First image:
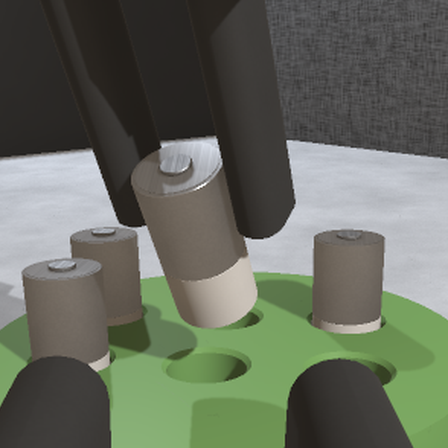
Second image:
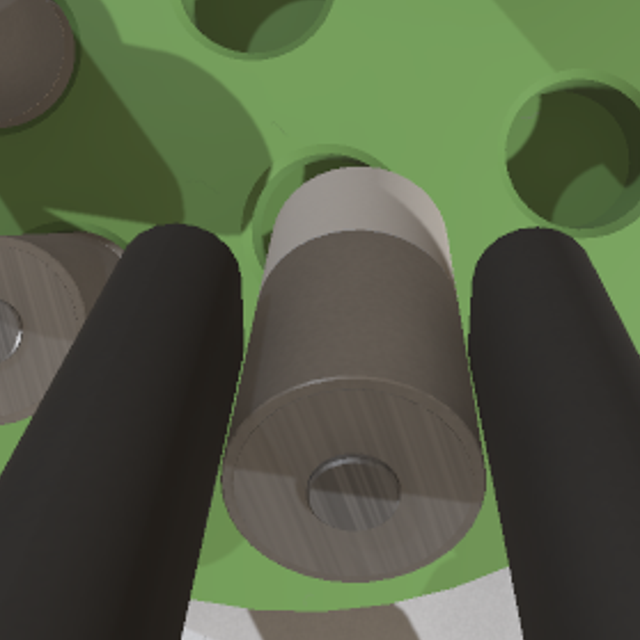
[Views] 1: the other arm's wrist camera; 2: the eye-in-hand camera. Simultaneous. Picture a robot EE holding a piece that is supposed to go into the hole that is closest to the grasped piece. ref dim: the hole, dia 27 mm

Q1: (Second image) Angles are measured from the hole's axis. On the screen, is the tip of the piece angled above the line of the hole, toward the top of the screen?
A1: Yes
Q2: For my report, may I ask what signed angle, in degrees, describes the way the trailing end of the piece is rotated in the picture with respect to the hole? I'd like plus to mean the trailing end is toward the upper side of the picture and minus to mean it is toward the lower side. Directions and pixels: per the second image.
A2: -27°
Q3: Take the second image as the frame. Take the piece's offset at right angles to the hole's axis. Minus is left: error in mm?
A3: 5.6 mm
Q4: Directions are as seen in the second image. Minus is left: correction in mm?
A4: -5.6 mm
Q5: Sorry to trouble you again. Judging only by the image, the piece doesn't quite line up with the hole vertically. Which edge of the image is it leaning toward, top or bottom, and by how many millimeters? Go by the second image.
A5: Bottom, 2.1 mm
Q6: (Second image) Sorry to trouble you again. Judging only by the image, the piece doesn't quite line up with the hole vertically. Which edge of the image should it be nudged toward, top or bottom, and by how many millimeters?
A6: Top, 2.1 mm
